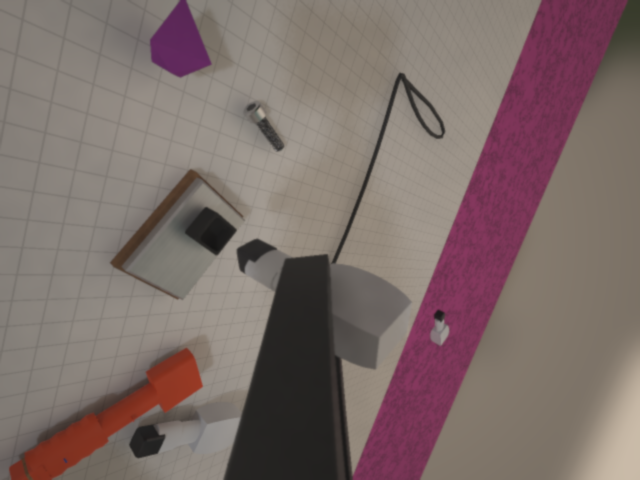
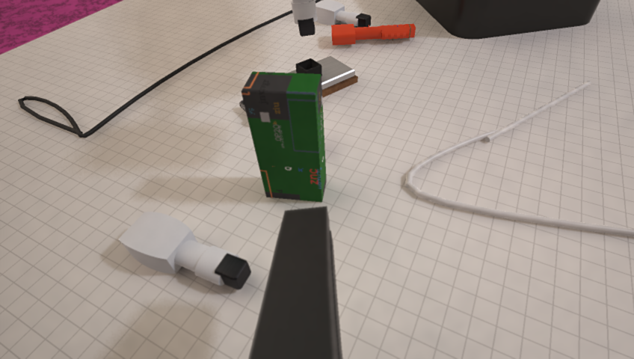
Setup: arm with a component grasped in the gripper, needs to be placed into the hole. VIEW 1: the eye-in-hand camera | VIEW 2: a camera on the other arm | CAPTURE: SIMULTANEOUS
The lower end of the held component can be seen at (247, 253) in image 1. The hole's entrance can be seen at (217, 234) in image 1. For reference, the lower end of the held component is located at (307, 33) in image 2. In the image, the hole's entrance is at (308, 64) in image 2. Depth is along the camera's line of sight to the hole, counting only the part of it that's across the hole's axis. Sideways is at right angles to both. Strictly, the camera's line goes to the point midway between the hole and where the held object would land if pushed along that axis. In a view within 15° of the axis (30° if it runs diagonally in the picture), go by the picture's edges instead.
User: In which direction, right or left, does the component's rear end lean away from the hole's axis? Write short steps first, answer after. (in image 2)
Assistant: Tip at (307, 33)
20 mm back along its center line: (303, 2)
If it were straight, that would be at (305, 2)
The difference has a component of 2.3 px left
At about 1.52 px/mm, that's 2.3 / 1.52 = 1.5 mm
Its rear end leans asin(1.5 / 20) = 4° that way, so its tip points right
Answer: left

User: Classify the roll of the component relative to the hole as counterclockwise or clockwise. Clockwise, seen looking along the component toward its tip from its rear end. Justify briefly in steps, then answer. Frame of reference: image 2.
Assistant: Across its tip, its midline runs from (301, 33) to (314, 32)
Matched to the hole, that would run from (302, 35) to (313, 30)
So it's rolled about 34° clockwise
Answer: clockwise

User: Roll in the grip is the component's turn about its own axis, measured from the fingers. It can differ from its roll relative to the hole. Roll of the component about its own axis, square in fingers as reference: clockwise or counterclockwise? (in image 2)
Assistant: clockwise

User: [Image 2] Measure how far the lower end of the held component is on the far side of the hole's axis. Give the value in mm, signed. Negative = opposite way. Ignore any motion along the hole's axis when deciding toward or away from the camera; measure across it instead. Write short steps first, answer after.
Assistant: Image 2: tip at (307, 33), hole at (308, 64)
Image 1: tip at (247, 253), hole at (217, 234)
Let g be the gap along the axis, d the offset away from image 2's camera, and s the offset to the right in image 2
s ≈ 1.2 mm
In image 2 it looks 20.8 mm out along the axis: 0.88 g + 0.47 d = 20.8
In image 1 it looks 0.0 mm across the axis (down is positive): 0.61 d + 0.79 s = 0.0
Solving: g = 24.5 mm, d = -1.6 mm
Answer: -1.6
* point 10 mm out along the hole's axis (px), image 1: (230, 243)
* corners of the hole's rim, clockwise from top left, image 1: (217, 216), (234, 231), (217, 253), (198, 239)
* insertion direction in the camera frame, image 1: [-0.71, -0.34, 0.61]
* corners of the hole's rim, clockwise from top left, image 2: (297, 63), (310, 58), (319, 64), (306, 70)
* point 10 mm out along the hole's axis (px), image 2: (307, 51)
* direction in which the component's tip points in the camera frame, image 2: [0.13, 0.71, 0.69]
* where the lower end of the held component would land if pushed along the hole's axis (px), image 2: (310, 65)
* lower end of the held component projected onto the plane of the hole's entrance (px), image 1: (214, 232)

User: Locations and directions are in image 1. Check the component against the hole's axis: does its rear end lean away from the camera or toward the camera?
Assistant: away

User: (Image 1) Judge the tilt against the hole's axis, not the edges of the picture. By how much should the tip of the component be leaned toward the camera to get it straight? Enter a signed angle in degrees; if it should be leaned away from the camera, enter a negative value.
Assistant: -4°
